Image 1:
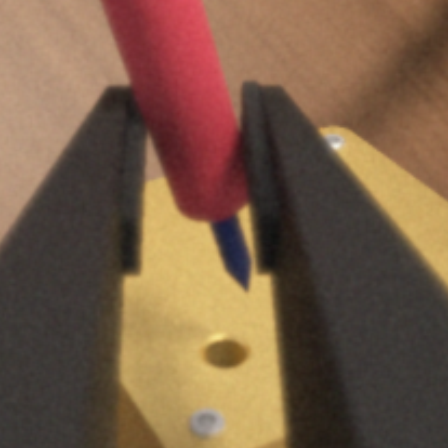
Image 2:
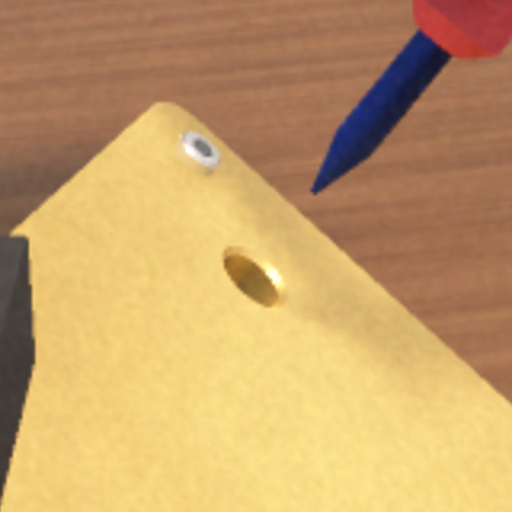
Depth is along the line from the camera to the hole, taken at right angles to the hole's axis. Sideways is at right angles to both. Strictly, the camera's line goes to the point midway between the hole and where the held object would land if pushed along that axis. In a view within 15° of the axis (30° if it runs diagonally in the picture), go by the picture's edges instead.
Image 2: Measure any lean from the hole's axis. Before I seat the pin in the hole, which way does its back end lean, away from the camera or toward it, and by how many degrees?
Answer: Away from the camera, by 17 degrees.
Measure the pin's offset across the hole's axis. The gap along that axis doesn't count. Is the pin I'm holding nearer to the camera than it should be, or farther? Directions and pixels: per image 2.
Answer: It's nearer than it should be.
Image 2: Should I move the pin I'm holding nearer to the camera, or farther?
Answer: I should move it farther.
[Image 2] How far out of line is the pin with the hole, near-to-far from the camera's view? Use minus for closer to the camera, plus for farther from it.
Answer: -2.1 mm
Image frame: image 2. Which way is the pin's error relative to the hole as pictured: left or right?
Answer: Left
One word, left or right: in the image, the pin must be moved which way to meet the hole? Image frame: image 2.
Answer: right
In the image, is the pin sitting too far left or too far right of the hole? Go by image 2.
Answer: Left
